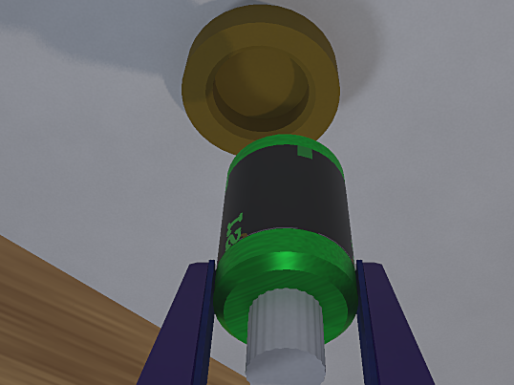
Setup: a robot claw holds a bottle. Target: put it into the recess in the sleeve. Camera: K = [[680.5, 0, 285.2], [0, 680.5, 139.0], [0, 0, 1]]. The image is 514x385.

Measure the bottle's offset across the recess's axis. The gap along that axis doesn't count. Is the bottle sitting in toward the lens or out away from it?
in
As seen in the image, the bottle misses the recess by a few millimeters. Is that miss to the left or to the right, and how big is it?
To the right, 6.5 mm
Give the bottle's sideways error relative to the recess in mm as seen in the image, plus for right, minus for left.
+6.5 mm
